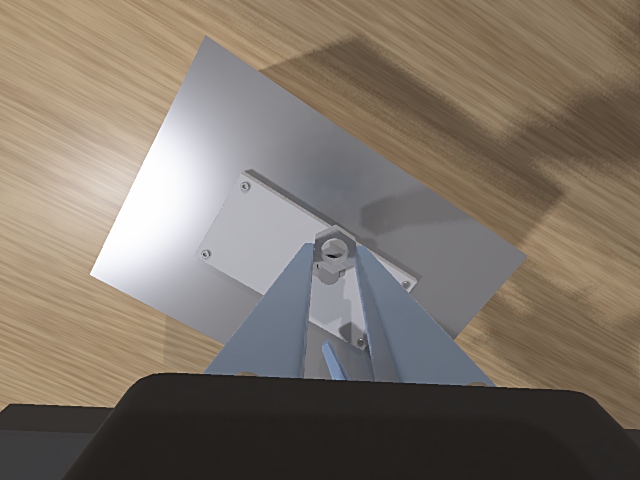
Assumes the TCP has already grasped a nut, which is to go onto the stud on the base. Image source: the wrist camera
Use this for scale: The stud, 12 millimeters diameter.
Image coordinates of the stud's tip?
(328, 275)
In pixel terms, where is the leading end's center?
(334, 245)
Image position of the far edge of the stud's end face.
(329, 285)
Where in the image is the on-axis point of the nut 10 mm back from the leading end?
(334, 251)
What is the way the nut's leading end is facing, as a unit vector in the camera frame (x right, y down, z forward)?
[0.00, -0.24, 0.97]
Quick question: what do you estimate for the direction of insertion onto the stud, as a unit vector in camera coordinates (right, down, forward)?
[-0.01, -0.29, 0.96]
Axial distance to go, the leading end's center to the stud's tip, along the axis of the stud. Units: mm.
3 mm
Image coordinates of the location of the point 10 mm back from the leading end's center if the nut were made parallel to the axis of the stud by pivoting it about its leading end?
(334, 252)
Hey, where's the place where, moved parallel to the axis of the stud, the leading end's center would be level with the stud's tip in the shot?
(334, 244)
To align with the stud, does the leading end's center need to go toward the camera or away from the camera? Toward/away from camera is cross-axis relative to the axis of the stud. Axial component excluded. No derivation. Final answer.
away
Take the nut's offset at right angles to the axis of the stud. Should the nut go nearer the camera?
No
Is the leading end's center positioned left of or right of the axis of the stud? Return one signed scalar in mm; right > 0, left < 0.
3
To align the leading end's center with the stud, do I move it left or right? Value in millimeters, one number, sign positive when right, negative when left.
-3
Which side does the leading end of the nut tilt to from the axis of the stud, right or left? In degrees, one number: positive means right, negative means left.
0
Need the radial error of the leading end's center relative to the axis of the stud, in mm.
17 mm
